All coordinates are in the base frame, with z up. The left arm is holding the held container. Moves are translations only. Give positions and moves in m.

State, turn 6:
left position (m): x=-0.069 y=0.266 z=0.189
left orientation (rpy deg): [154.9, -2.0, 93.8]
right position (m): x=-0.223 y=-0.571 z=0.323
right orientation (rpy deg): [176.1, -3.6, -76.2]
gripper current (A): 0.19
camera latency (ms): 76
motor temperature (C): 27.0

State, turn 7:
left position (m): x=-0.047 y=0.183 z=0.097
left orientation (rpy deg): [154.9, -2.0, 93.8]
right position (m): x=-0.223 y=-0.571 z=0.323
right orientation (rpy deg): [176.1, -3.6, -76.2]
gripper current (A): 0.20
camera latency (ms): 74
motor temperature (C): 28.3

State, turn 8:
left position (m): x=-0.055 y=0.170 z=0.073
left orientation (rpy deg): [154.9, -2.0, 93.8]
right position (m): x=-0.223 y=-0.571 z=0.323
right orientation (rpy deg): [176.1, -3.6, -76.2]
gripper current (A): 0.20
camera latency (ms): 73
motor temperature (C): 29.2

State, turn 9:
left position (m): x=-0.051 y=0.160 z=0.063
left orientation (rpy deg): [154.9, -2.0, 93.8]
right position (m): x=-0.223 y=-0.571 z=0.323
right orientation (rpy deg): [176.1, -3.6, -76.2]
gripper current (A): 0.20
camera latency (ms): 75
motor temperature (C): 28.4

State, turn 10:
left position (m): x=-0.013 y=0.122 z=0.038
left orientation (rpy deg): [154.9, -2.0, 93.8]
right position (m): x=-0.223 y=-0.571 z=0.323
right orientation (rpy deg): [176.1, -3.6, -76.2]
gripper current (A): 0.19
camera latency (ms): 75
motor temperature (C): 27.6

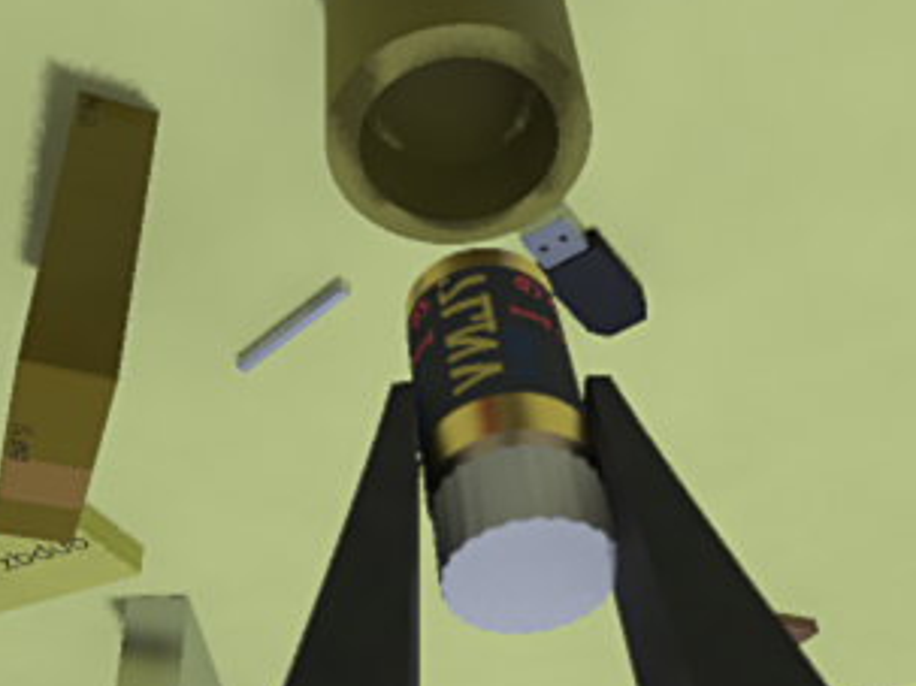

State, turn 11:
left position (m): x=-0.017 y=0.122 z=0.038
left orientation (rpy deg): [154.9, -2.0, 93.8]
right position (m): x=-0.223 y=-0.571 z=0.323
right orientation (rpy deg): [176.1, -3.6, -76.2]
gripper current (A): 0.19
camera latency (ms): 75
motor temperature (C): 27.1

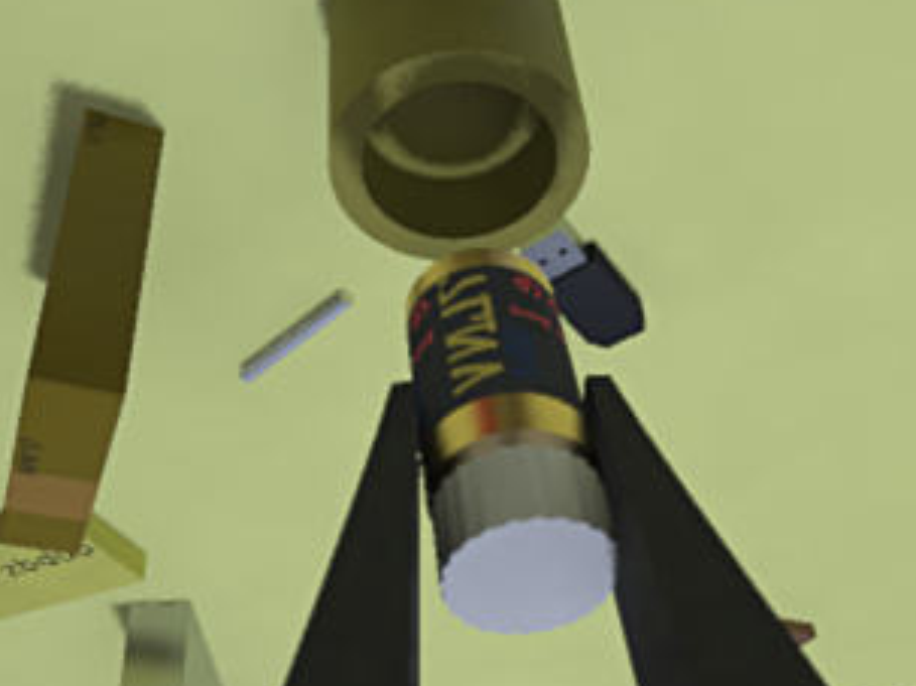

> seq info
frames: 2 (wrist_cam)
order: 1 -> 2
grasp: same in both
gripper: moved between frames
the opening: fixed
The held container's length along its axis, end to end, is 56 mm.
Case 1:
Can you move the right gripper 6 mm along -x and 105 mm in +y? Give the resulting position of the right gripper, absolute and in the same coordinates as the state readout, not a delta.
x=-0.229 y=-0.466 z=0.323
